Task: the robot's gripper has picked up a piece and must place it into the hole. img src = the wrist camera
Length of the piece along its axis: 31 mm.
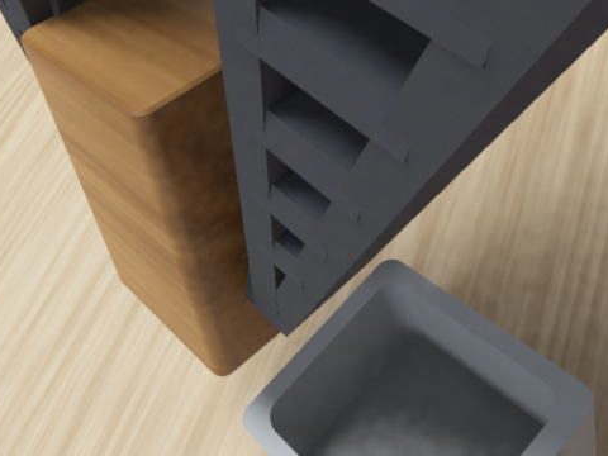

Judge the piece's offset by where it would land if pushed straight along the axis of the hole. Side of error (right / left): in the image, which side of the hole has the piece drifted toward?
Left
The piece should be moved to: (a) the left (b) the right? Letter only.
b
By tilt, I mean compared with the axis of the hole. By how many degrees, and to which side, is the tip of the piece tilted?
11° to the left
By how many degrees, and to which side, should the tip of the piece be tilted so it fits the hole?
11° to the right
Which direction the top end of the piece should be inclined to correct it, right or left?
It should be inclined to the left.
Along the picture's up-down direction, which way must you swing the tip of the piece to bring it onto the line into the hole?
Upward
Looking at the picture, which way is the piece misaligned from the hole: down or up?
Up
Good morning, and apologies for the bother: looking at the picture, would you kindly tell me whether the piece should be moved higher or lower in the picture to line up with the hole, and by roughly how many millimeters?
Lower, by 13.4 mm
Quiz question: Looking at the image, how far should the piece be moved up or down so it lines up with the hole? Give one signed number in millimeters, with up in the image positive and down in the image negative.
-13.4 mm
